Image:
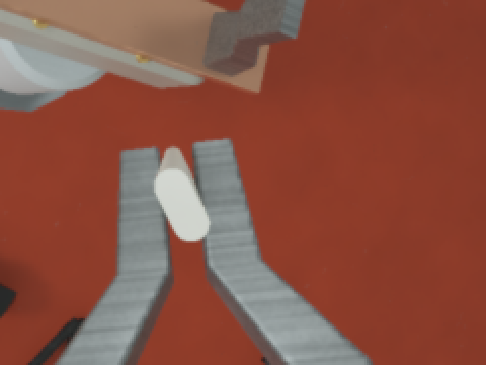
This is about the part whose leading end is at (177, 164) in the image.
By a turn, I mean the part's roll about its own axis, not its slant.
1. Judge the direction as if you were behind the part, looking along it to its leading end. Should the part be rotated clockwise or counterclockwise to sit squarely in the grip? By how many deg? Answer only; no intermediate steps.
21° clockwise
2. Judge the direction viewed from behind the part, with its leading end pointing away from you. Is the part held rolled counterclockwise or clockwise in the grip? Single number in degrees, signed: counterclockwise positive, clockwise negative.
21
